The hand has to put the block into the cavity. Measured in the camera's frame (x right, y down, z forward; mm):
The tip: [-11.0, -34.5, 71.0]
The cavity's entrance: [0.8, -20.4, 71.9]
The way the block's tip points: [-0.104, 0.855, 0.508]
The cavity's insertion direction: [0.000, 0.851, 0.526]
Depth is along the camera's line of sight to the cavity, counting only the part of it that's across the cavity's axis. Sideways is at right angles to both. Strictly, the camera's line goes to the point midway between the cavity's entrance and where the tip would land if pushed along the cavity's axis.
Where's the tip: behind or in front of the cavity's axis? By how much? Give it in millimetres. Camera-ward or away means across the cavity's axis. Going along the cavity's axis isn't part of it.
7.4 mm behind
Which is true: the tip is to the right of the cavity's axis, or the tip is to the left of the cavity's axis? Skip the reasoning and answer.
left
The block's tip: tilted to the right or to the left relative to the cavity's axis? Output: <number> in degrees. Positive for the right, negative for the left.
-6
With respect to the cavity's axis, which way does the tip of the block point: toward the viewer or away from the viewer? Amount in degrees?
1 degree toward
